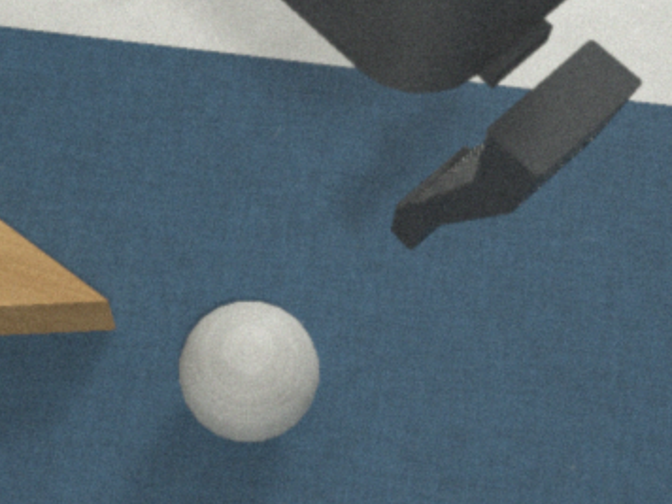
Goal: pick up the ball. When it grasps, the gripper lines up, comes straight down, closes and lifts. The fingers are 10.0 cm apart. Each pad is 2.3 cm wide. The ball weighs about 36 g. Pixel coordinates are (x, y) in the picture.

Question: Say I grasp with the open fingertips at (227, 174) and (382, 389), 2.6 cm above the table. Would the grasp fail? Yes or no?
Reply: Yes
